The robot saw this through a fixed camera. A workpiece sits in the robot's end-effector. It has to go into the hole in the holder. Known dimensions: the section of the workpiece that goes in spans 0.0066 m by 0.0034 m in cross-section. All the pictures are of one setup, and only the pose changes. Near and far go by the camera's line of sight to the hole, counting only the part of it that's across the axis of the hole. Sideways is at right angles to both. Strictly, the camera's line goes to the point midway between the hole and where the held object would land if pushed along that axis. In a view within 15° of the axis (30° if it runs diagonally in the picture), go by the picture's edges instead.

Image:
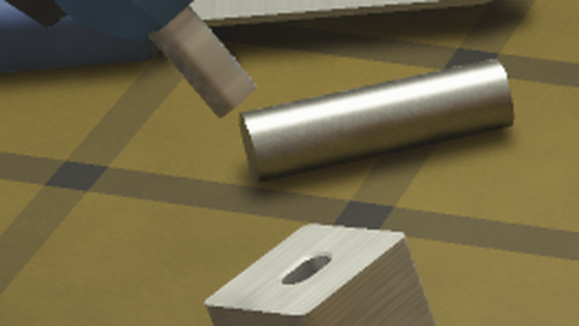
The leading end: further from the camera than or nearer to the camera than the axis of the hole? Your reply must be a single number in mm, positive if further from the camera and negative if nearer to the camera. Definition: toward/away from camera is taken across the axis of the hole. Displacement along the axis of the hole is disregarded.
-2

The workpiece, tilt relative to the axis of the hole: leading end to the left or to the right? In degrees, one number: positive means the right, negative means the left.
20.1

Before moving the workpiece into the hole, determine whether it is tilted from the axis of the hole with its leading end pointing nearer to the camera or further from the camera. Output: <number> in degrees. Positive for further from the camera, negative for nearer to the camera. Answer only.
-13.9

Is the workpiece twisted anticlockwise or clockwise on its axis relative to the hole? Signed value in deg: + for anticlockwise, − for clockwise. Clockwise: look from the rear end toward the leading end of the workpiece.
0.0

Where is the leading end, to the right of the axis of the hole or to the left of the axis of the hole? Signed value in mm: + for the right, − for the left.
-1
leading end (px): (238, 102)
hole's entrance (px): (305, 268)
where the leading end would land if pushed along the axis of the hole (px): (302, 275)
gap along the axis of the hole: 24 mm

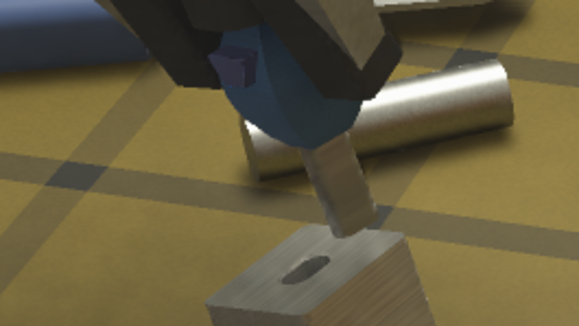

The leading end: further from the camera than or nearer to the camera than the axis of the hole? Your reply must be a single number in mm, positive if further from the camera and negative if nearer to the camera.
-4

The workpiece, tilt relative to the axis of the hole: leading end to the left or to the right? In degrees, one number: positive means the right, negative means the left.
2.1

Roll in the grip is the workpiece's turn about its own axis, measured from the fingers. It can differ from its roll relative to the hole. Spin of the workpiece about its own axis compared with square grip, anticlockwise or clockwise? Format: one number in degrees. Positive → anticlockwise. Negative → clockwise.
-12.3

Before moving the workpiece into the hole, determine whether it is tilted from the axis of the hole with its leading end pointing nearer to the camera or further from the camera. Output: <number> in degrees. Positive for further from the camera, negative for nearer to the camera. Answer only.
-2.6

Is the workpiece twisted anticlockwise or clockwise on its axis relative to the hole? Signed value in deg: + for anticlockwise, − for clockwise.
-12.3

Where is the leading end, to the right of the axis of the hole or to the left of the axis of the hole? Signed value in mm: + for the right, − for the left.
8
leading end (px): (356, 226)
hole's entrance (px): (305, 268)
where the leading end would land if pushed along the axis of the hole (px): (369, 260)
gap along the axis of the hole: 5 mm

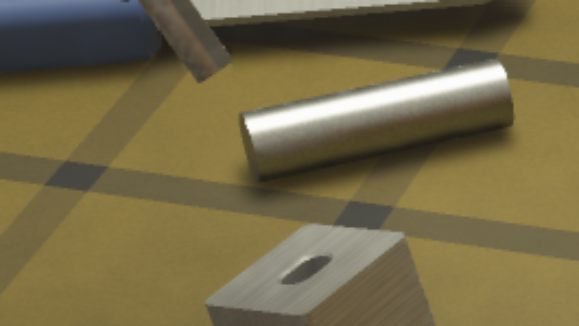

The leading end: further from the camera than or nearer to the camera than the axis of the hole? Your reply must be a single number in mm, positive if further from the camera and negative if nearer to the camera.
2

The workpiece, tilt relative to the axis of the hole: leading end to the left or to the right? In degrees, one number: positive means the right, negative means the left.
15.5

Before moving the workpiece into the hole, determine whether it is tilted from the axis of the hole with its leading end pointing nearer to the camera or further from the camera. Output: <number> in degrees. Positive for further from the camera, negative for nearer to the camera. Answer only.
-19.7

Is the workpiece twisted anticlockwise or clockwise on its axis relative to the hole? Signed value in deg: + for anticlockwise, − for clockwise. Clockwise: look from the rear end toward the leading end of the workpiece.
22.2

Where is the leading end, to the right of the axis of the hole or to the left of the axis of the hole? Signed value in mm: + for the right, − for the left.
-2
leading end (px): (216, 72)
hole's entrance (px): (305, 268)
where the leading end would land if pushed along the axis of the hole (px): (289, 267)
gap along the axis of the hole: 27 mm

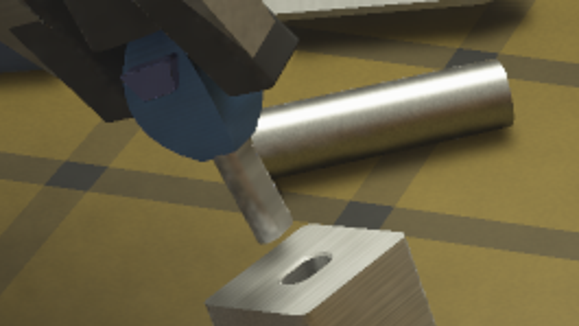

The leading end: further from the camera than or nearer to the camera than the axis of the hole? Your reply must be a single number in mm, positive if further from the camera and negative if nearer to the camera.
7

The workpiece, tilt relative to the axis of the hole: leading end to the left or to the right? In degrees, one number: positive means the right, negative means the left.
7.9

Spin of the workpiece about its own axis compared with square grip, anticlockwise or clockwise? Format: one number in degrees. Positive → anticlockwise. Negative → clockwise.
17.8

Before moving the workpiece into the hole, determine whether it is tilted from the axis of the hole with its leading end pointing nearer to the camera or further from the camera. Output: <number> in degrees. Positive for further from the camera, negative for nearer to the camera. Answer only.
-8.3

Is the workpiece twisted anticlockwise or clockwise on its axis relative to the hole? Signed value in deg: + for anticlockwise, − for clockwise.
17.8

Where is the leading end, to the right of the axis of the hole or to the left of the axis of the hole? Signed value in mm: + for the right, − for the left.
-2
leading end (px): (276, 232)
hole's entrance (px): (305, 268)
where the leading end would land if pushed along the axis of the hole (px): (284, 252)
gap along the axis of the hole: 3 mm

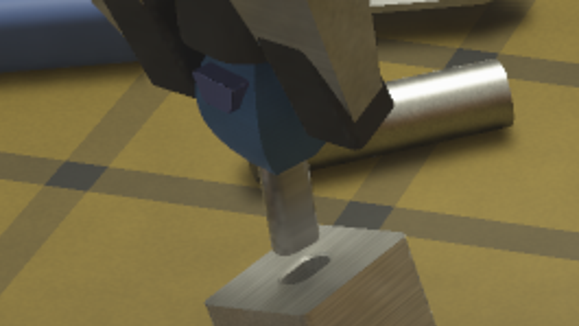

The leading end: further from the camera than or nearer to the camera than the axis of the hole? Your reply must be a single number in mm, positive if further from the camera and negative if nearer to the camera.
0

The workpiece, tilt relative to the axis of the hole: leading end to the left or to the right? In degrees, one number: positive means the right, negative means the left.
-9.3

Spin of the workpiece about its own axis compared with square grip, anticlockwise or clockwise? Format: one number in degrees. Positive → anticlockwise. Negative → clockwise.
-9.6

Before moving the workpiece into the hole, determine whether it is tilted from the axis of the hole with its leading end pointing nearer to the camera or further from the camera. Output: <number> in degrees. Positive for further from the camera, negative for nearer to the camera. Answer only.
9.6

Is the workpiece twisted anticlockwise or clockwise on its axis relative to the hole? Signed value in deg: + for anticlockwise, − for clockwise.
-9.6
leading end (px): (296, 243)
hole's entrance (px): (305, 268)
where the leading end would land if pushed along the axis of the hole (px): (305, 267)
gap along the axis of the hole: 3 mm

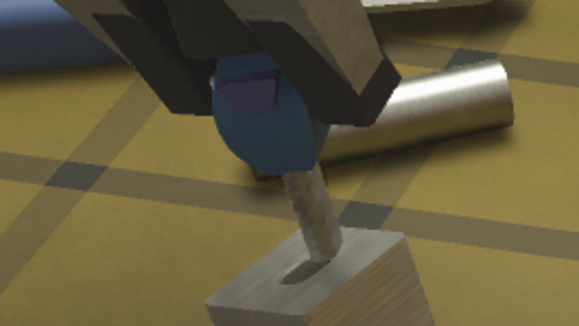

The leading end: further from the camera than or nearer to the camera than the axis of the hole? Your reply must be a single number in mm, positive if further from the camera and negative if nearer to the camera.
-4

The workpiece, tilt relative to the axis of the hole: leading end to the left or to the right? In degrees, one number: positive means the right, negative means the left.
-1.3

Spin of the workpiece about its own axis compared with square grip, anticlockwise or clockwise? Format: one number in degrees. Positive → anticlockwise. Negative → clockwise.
27.5

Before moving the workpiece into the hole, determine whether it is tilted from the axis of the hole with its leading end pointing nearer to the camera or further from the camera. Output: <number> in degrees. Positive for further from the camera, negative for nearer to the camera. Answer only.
1.7

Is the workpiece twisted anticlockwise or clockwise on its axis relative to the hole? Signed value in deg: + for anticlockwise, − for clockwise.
27.5

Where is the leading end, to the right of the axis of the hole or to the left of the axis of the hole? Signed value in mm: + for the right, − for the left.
3
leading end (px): (327, 249)
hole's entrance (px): (305, 268)
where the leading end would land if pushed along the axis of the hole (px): (335, 270)
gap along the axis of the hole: 3 mm

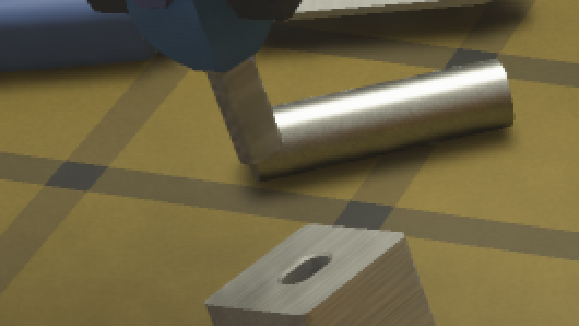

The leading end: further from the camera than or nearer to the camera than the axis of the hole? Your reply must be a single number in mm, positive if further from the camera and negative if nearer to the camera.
0

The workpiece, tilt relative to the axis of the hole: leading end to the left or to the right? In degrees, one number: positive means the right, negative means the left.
0.0

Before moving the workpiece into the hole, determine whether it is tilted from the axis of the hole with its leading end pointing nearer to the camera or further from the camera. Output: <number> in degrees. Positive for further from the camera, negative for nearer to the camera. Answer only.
0.0

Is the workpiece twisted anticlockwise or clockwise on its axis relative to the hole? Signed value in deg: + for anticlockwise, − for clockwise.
0.0

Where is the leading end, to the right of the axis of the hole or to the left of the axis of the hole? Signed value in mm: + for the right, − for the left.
0
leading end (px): (262, 152)
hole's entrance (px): (305, 268)
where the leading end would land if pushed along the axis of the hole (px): (305, 268)
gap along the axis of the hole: 16 mm

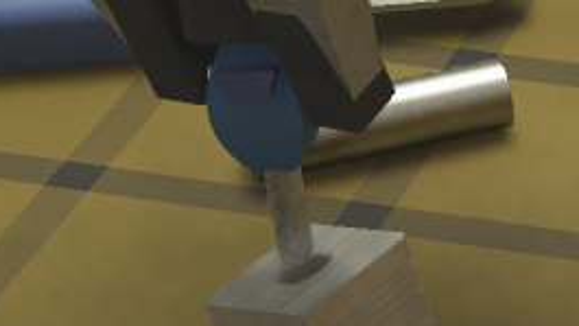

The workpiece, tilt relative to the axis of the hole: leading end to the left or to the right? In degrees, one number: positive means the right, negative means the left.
-9.6

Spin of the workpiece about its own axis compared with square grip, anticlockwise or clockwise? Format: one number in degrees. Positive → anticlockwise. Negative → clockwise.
27.6

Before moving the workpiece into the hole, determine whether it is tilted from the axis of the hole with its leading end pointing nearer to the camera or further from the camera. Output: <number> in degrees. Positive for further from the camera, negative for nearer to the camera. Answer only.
-1.4

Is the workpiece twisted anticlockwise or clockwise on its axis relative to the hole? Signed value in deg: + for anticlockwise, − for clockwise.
27.6

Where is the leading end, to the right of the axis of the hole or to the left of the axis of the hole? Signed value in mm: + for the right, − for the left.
0
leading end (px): (297, 255)
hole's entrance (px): (305, 268)
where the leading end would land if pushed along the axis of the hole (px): (302, 269)
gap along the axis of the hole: 2 mm
